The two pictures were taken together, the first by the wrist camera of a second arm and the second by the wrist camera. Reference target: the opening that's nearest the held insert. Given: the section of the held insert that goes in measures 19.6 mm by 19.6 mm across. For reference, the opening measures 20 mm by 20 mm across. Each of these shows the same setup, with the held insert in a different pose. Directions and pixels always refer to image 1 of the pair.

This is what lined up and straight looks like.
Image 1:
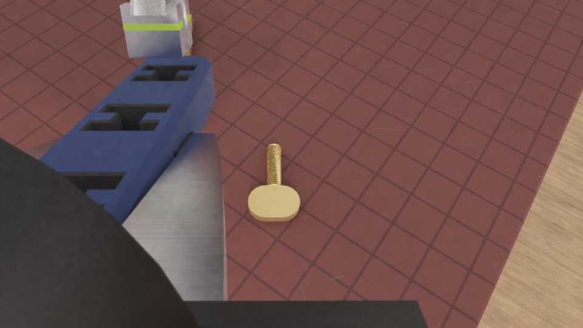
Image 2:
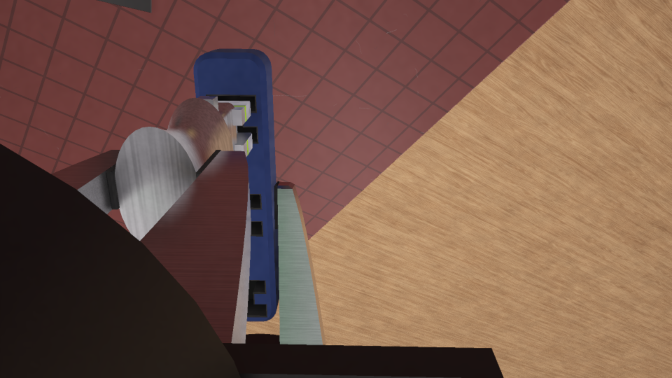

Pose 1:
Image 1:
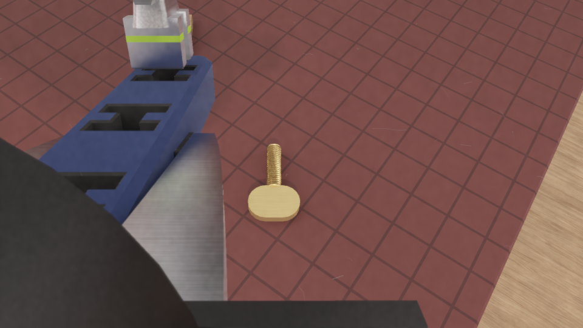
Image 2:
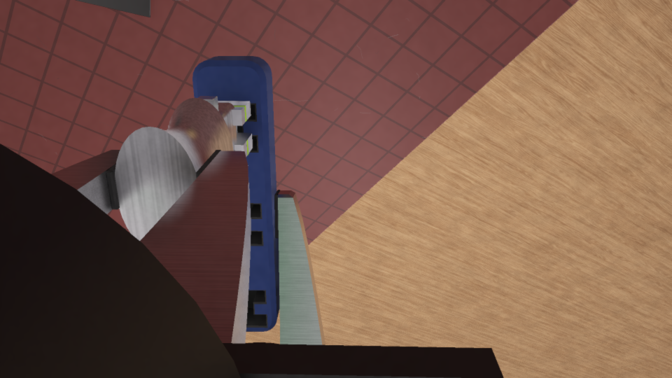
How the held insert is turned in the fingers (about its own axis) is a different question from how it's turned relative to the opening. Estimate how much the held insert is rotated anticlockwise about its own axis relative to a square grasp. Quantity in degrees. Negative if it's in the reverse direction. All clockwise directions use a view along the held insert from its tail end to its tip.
0

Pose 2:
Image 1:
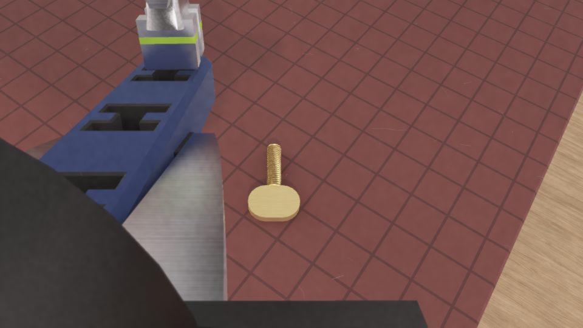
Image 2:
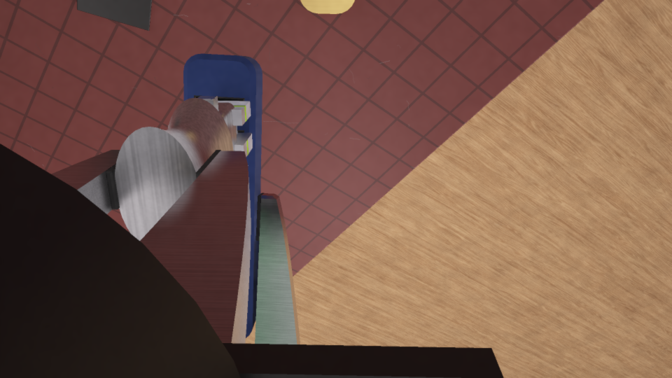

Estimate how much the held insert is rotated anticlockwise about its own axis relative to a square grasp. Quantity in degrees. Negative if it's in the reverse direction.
0

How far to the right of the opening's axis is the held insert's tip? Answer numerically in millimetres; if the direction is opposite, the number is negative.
4.8

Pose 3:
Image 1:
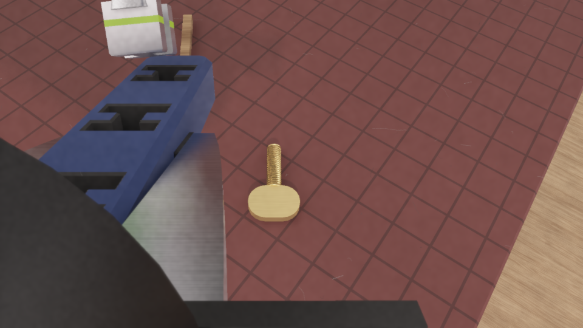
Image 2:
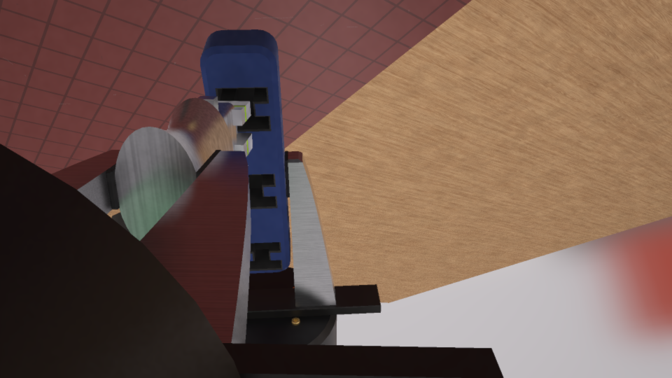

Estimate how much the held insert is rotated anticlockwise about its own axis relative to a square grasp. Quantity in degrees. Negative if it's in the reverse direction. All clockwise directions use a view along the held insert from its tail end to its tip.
0

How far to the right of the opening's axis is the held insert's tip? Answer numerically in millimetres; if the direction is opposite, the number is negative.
-6.5

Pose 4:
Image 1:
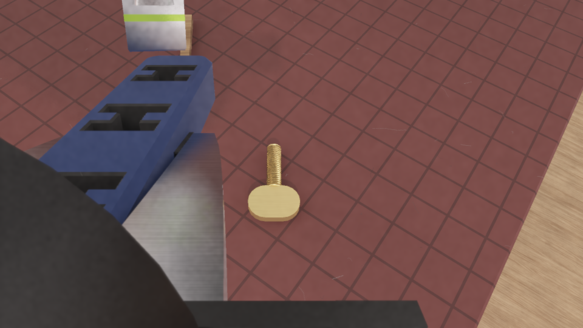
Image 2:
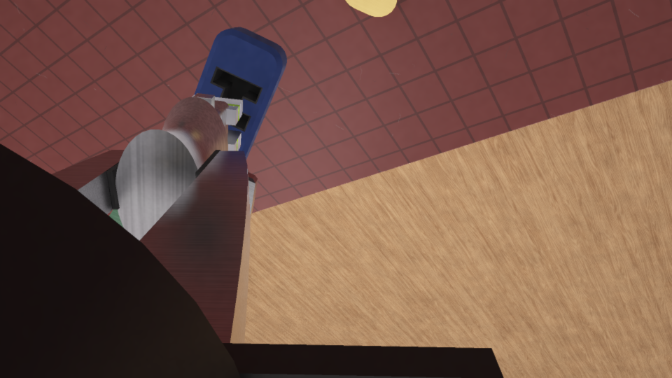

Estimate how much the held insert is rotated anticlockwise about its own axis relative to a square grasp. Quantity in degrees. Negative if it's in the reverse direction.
-7

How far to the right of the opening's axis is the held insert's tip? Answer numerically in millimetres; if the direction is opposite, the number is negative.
-1.9
